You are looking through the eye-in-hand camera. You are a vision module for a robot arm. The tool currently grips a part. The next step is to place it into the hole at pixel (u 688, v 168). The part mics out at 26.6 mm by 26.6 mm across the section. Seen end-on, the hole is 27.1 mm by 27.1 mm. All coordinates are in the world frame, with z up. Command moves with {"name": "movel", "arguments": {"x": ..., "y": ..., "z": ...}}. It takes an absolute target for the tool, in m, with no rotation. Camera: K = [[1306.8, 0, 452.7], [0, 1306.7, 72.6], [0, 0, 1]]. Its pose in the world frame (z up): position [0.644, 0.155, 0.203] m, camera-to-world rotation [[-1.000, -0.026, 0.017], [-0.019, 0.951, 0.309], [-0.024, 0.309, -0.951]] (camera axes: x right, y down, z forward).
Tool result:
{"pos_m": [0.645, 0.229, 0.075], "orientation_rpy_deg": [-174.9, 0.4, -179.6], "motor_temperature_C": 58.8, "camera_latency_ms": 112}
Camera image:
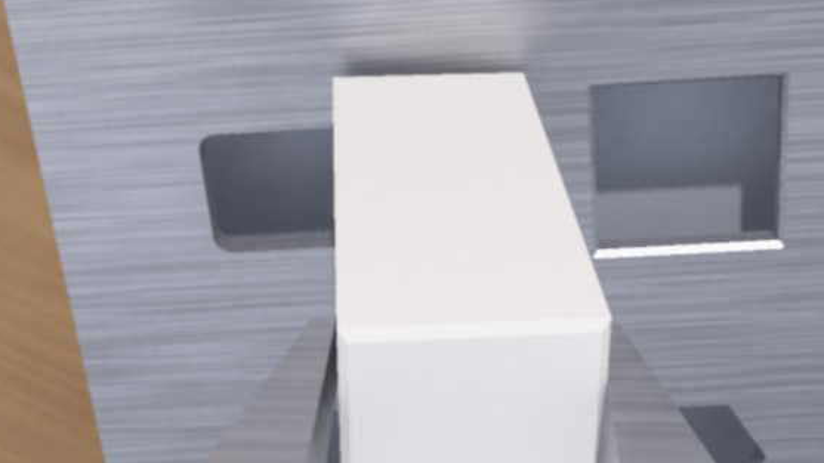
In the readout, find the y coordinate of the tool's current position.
0.229
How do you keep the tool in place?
{"name": "movel", "arguments": {"x": 0.645, "y": 0.229, "z": 0.075}}
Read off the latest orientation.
[-174.9, 0.4, -179.6]
